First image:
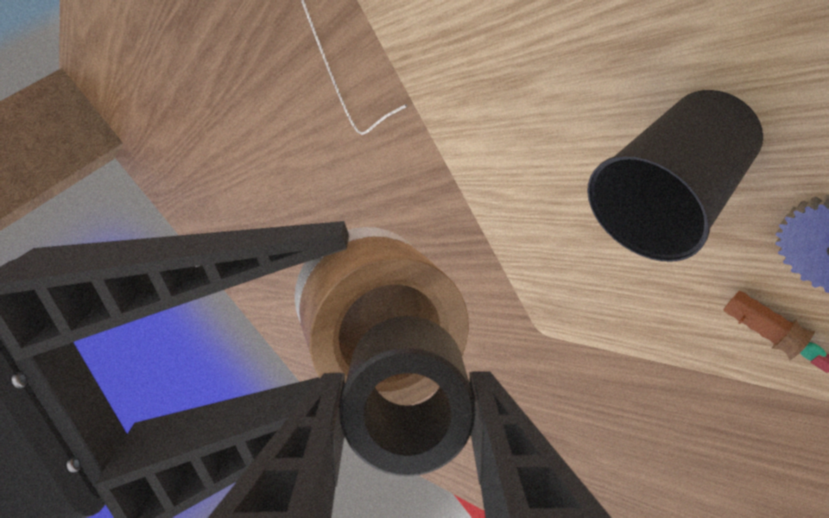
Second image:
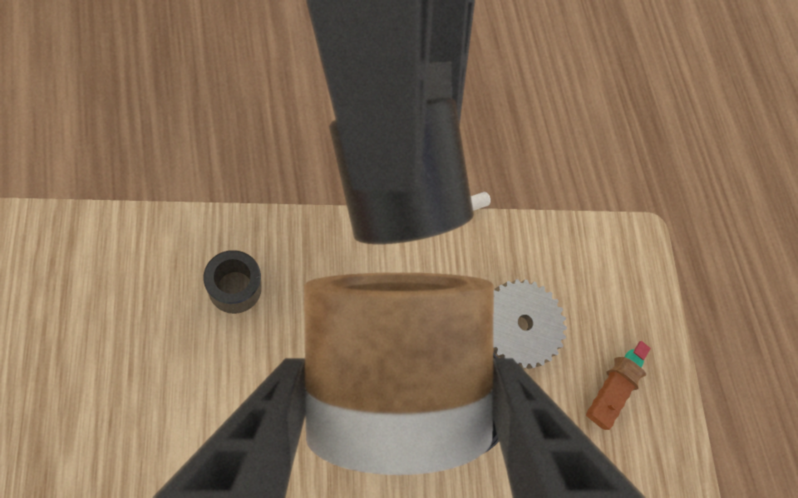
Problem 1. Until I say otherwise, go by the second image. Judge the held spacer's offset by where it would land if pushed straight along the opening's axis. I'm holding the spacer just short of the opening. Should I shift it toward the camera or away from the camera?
I should shift it away from the camera.
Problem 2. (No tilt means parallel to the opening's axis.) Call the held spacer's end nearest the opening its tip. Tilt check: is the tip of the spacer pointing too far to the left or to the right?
right
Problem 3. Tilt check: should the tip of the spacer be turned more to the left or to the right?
left
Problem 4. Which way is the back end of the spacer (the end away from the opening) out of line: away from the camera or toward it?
Toward it
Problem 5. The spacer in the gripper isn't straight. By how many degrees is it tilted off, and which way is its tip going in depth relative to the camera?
13°, tip away from the camera
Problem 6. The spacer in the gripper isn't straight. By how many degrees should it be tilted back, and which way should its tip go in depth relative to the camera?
13°, tip toward the camera
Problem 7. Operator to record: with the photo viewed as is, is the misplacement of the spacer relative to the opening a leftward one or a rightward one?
Rightward
